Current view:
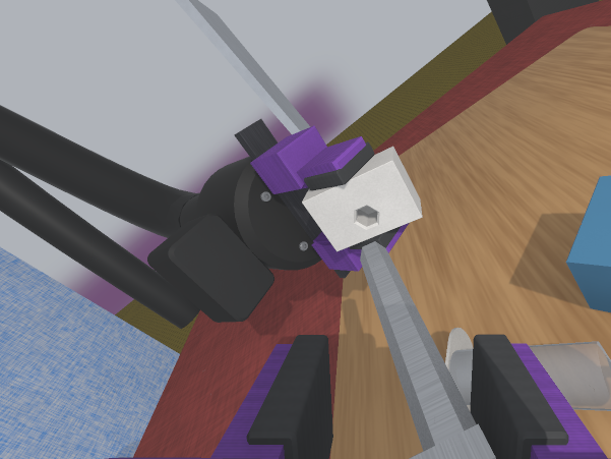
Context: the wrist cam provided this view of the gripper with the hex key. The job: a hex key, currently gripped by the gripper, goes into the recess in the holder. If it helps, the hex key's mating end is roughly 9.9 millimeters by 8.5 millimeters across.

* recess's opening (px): (366, 217)
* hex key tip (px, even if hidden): (372, 253)
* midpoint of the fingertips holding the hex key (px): (400, 388)
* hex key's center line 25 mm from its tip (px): (390, 294)
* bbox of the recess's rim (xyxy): [356, 207, 377, 227]
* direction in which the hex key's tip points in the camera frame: [-0.23, -0.36, 0.90]
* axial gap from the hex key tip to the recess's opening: 27.5 mm
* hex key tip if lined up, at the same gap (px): (359, 257)
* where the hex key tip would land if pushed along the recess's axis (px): (377, 213)
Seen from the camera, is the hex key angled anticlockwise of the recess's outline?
No
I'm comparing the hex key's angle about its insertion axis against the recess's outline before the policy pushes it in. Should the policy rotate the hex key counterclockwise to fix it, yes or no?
Yes.
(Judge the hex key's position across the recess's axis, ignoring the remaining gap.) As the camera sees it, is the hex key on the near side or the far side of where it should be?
the near side
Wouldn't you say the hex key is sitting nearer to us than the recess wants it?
Yes
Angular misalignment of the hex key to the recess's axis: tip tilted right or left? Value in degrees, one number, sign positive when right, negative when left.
-14.1
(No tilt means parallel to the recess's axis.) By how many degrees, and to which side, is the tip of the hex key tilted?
14.1° to the left
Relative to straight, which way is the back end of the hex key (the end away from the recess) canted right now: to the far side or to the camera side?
Camera side
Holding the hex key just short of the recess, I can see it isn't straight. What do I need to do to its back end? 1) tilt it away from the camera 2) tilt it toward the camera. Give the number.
1
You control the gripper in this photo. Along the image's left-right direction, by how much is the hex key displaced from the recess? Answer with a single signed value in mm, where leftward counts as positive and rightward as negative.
-4.2 mm
